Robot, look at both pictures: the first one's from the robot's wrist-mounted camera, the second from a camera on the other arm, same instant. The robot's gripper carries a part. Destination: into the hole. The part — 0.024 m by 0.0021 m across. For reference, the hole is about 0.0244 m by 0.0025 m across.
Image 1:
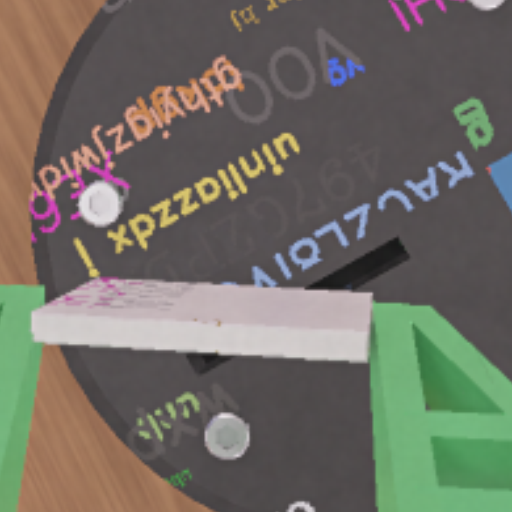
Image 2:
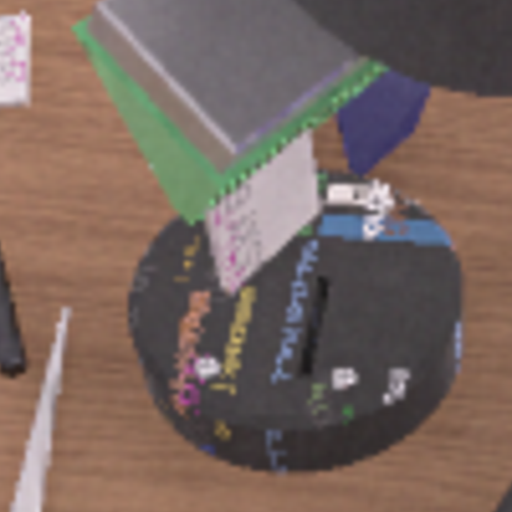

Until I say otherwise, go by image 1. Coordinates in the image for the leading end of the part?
[233, 297]
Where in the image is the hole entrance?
[297, 306]
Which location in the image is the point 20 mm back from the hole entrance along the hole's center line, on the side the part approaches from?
[294, 323]
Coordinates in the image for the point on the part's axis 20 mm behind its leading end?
[212, 320]
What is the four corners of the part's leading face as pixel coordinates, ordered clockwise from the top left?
[98, 277], [372, 292], [371, 317], [96, 301]
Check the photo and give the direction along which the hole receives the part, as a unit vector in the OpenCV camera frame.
[0.08, 0.13, 0.99]
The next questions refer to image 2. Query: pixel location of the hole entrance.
[314, 325]
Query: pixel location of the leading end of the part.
[272, 249]
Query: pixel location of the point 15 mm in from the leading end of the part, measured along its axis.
[262, 194]
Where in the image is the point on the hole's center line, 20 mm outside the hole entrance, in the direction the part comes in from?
[305, 259]
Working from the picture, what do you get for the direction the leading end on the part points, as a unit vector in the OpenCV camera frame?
[0.01, 0.59, 0.80]
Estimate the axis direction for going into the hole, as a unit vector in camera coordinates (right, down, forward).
[0.01, 0.62, 0.78]
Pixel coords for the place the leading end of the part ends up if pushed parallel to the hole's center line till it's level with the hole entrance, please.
[287, 337]
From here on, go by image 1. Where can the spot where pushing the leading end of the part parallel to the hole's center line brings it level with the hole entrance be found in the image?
[246, 279]
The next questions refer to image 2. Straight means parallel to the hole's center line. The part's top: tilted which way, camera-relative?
Toward the camera.
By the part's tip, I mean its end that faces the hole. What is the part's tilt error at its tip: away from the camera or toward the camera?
The tip is off by 2.0° away from the camera.
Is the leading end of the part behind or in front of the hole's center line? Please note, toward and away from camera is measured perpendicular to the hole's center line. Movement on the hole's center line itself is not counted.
In front
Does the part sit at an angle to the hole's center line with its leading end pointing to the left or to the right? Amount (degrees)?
0.5° right
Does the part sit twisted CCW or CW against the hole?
It sits twisted 31.9° CW.
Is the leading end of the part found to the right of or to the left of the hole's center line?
Left
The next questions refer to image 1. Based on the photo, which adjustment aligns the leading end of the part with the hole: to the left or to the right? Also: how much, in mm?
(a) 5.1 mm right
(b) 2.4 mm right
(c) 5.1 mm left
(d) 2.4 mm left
a
